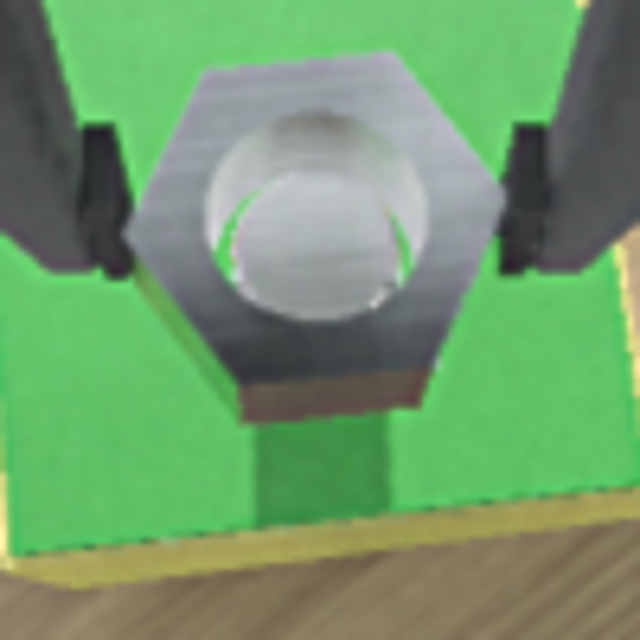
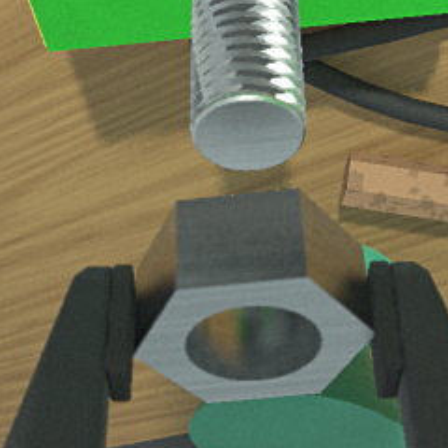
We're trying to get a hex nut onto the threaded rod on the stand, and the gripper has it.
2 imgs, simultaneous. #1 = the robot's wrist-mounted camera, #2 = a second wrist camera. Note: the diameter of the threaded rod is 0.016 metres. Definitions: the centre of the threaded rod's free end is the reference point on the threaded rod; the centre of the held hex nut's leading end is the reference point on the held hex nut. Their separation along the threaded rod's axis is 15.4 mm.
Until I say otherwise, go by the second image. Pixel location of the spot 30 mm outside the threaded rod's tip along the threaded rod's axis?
(254, 331)
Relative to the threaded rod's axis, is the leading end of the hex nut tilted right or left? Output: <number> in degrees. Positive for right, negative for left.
-1.4
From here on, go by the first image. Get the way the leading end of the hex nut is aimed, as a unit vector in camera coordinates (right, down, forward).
[-0.02, 0.25, 0.97]
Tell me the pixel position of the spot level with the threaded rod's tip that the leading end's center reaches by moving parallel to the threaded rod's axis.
(313, 311)
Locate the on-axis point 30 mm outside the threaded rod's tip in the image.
(317, 147)
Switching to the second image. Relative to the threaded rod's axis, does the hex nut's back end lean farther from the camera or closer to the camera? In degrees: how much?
3.6 deg closer
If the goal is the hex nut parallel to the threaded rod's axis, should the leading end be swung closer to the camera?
yes
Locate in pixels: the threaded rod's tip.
(248, 136)
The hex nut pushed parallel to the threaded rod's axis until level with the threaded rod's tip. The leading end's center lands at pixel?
(246, 164)
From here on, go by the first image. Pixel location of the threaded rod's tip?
(316, 249)
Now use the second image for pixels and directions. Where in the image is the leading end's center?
(248, 256)
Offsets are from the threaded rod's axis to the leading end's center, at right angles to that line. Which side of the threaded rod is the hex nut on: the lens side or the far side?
the far side
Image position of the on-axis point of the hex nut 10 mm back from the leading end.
(252, 320)
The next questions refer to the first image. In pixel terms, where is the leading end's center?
(312, 269)
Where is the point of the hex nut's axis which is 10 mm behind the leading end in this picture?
(315, 230)
